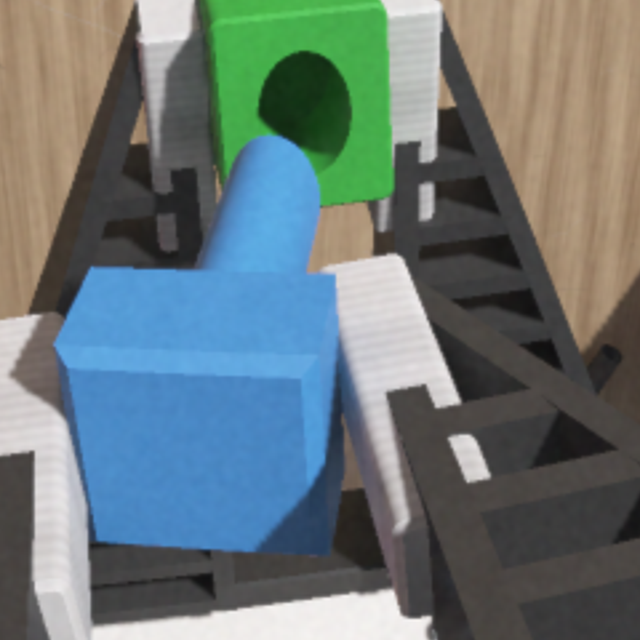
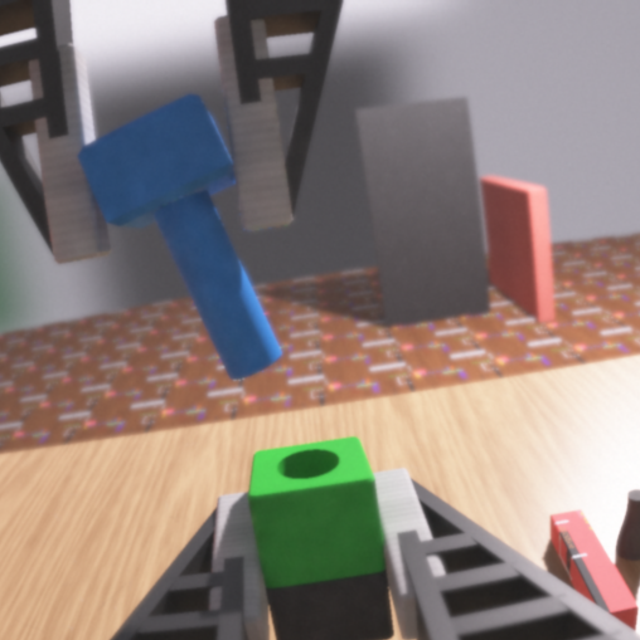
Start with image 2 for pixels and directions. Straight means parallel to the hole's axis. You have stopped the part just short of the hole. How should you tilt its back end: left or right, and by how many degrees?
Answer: Right, 15.9°
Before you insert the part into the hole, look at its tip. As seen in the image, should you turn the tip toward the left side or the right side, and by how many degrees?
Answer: The left side, 15.9 degrees
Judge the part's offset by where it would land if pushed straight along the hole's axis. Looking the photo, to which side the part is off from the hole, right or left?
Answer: Left
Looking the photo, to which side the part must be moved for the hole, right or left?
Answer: Right
